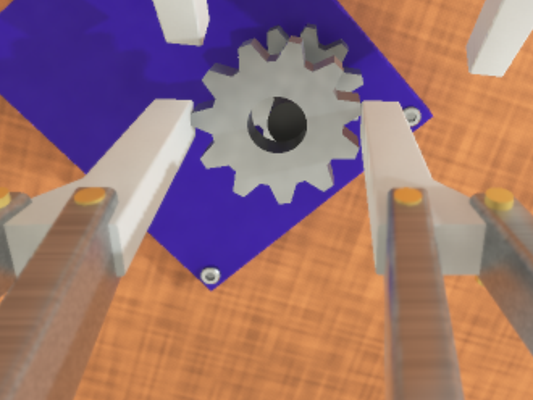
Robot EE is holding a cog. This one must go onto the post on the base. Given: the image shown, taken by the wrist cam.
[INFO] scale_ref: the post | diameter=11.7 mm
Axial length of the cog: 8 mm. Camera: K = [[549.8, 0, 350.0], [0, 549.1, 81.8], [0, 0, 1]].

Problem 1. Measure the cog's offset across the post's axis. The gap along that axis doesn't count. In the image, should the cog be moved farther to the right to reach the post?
Yes
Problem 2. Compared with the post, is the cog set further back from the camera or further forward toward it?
Further forward
